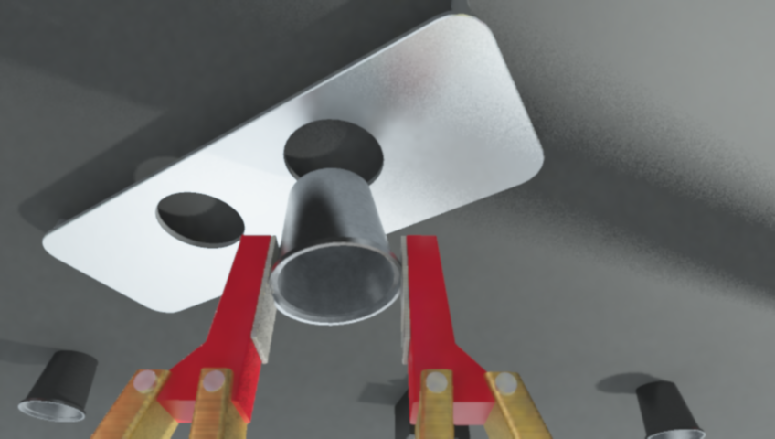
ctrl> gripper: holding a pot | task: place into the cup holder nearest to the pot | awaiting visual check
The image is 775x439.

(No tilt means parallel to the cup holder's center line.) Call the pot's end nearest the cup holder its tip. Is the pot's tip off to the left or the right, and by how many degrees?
The left, 7°

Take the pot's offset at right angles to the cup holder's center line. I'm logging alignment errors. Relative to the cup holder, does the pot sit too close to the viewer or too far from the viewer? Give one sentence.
It sits too far from the viewer.

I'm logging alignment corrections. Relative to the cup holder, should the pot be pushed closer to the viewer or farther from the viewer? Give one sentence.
It should be pushed closer to the viewer.

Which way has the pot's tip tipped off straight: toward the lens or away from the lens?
Away from the lens, by 4°.

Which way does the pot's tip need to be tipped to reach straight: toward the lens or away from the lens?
Toward the lens, by 4°.
